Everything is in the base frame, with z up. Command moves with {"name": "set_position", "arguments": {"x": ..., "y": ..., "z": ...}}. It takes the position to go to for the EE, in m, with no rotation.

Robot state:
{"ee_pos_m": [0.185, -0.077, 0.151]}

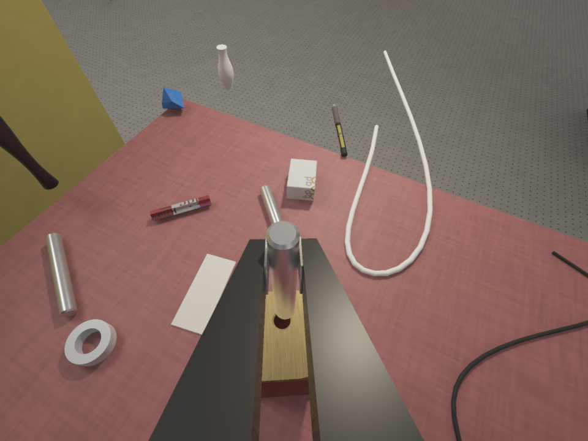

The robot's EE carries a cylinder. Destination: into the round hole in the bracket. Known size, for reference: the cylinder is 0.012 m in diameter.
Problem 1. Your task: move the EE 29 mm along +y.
{"name": "set_position", "arguments": {"x": 0.185, "y": -0.048, "z": 0.151}}
